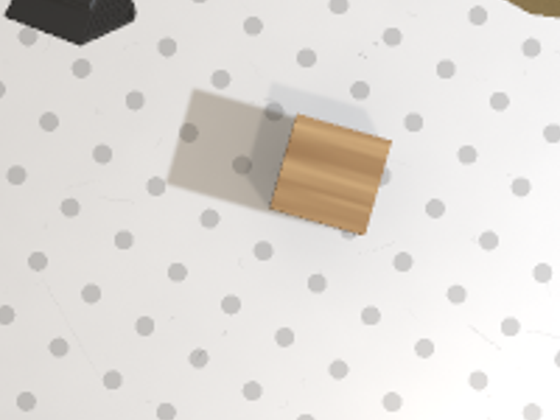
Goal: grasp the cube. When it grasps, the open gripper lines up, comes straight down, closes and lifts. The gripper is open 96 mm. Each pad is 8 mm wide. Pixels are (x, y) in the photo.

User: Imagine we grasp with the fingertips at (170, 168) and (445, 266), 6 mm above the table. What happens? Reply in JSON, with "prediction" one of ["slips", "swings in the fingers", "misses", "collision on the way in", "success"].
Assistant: {"prediction": "success"}
